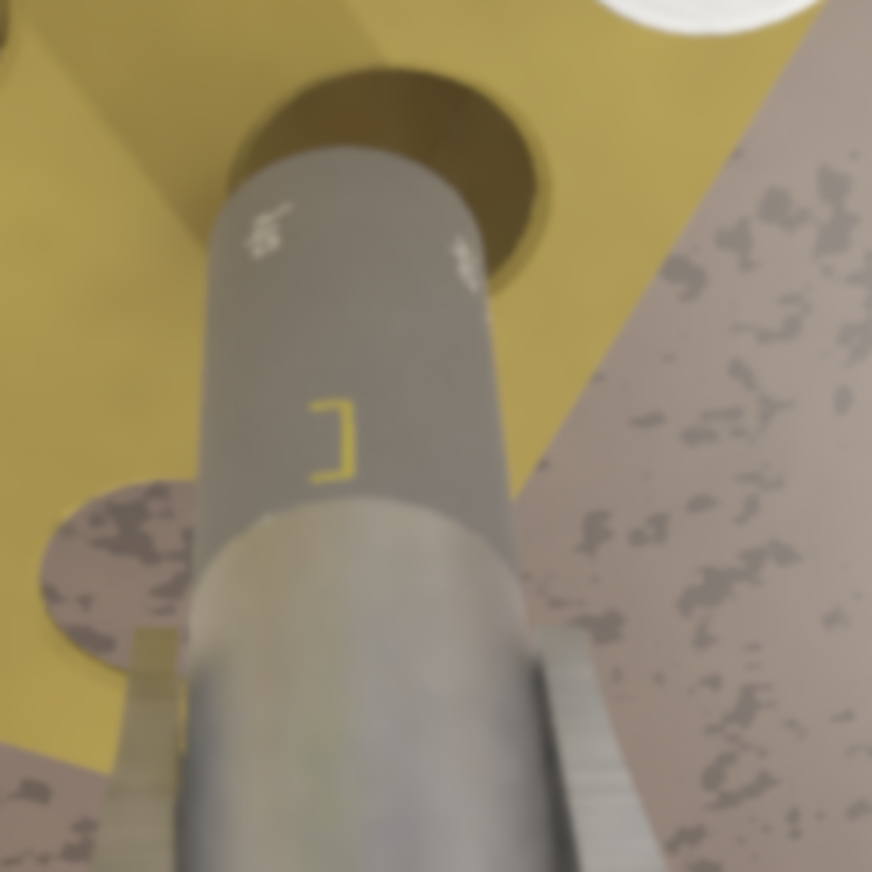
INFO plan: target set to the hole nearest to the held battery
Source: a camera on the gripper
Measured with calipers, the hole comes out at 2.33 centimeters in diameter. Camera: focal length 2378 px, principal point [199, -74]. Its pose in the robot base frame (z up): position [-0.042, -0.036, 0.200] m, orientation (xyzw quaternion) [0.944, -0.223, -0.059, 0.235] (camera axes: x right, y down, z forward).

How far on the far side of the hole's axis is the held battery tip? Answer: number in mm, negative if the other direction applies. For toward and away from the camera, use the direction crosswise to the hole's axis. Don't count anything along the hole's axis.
2.2
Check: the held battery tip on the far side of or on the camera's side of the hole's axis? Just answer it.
far side
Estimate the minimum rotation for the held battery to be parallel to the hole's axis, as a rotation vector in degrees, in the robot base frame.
[1, 1, 0]
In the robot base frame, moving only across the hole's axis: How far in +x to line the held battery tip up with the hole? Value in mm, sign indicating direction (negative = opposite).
4.3
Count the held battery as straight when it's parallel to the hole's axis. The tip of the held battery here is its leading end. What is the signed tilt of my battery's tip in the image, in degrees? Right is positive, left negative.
1.5°
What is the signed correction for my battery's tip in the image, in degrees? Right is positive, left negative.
-1.5°
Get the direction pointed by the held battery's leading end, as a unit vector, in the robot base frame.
[0.02, -0.01, -1.00]
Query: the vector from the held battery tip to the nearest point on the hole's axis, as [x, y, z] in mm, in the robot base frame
[4.3, 0.7, 0.0]
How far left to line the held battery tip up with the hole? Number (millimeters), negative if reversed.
-3.8
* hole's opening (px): [388, 200]
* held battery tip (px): [344, 259]
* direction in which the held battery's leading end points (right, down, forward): [0.03, -0.47, 0.88]
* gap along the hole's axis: 4.2 mm
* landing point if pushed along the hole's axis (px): [342, 227]
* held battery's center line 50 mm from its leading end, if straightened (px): [385, 768]
